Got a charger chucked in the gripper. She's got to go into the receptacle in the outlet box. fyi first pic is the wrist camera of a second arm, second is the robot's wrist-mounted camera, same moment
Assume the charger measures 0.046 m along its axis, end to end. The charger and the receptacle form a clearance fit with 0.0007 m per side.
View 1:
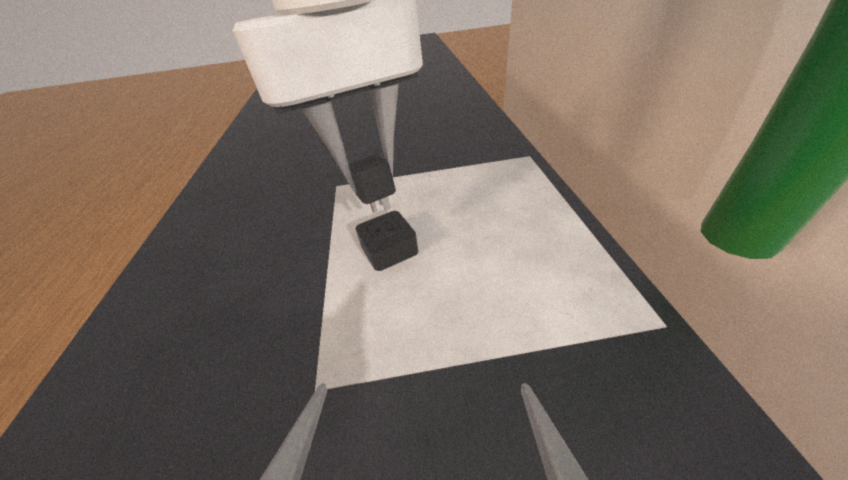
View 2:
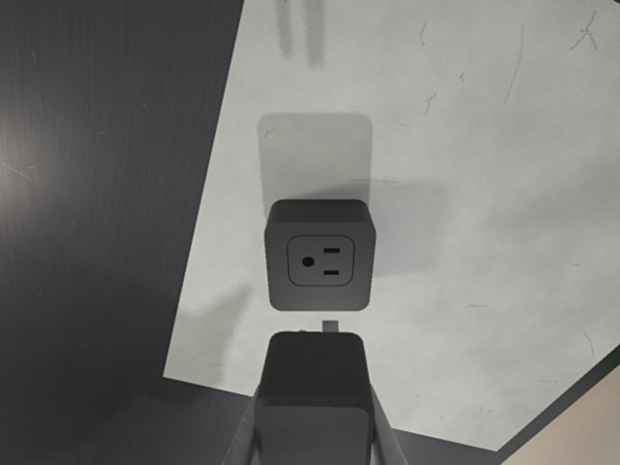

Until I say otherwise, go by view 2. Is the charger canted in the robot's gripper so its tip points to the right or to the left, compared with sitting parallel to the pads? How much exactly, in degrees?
Right, 1 degree
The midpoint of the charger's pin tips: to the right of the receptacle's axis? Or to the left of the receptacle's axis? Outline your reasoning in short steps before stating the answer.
Tip at (317, 334), receptacle at (320, 261)
Gap along the axis ≈ 33.6 mm
Pushed straight in, it lands at (316, 282)
Its miss has a component of 4.3 px to the left
Scale that way ≈ 2.07 px/mm
Offset = 4.3 / 2.07 = 2.1 mm
Answer: Left
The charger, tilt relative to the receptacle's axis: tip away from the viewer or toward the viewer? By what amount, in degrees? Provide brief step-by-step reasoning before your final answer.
If it were straight, the charger would be seen about 46° from end-on
It's seen about 38° from end-on
Its back end leans 46 - 38 = 8° toward the viewer, so its tip points away from the viewer
Answer: Away, 8 degrees
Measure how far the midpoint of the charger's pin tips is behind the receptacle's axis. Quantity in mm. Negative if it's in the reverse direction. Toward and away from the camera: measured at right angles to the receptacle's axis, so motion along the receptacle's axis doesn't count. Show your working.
View 2: tip at (317, 334), receptacle at (320, 261)
View 1: tip at (380, 208), receptacle at (383, 227)
Let g be the gap along the axis, d the offset away from view 2's camera, and s the offset to the right in view 2
s ≈ -2.1 mm
In view 2 it looks 29.0 mm out along the axis: 0.56 g + 0.83 d + 0.01 s = 29.0
In view 1 it looks 18.0 mm out along the axis: 0.77 g - 0.61 d + 0.17 s = 18.0
Solving: g = 33.6 mm, d = 12.3 mm
Answer: +12.3
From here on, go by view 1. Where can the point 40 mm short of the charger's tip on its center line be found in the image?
(368, 170)
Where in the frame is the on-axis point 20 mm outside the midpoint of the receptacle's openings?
(379, 212)
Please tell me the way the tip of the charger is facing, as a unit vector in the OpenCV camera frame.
[0.18, 0.79, 0.59]
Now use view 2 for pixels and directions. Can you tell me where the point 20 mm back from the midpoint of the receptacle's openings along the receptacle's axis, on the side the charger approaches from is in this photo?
(321, 288)
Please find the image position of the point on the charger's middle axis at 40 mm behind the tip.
(314, 422)
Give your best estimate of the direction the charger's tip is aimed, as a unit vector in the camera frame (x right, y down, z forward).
[0.02, -0.36, 0.93]
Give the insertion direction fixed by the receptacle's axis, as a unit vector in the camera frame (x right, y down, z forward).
[0.00, -0.49, 0.87]
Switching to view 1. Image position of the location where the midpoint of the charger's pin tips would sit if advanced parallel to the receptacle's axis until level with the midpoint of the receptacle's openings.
(386, 235)
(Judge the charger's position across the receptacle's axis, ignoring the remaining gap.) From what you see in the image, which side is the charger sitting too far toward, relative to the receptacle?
The right
